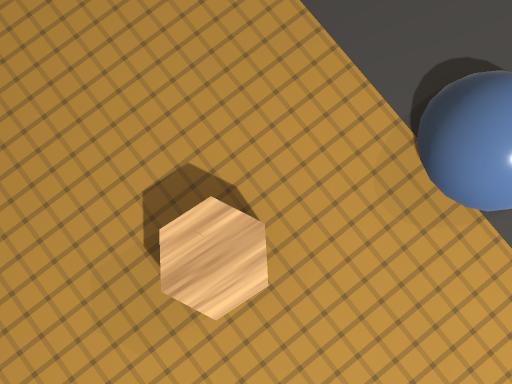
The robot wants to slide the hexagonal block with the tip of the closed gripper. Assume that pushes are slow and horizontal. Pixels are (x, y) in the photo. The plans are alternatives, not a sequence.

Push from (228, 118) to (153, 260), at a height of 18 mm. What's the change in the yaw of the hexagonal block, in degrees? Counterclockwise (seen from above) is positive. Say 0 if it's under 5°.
23

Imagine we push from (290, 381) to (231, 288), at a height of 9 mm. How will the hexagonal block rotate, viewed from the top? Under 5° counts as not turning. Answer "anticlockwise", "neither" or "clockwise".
neither

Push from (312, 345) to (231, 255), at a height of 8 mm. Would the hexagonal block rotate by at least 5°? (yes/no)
yes

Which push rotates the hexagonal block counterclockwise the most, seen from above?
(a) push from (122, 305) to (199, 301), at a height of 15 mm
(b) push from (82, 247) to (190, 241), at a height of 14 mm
(a)

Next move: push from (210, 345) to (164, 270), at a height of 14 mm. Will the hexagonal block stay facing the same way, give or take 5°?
No.

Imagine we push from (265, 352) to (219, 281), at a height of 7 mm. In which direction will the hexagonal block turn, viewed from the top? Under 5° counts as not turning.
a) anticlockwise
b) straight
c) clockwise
c
